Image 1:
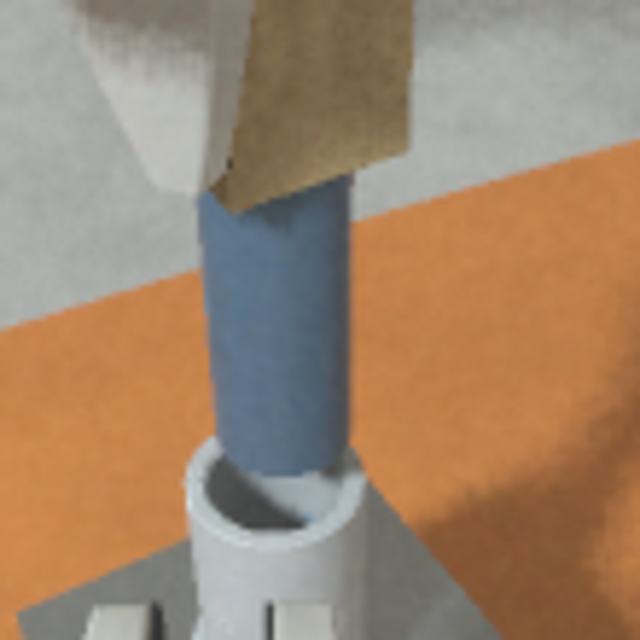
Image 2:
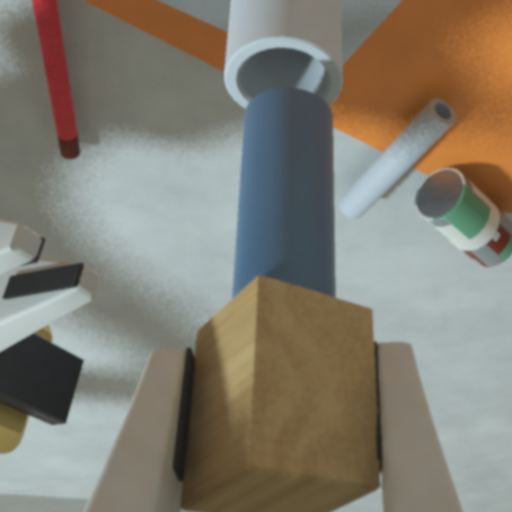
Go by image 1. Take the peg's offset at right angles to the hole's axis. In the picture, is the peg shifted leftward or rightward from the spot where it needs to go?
It's shifted rightward.
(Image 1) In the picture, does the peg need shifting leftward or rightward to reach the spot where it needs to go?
It needs shifting leftward.
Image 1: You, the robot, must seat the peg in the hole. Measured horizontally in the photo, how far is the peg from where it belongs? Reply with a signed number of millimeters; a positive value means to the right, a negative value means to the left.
+1 mm
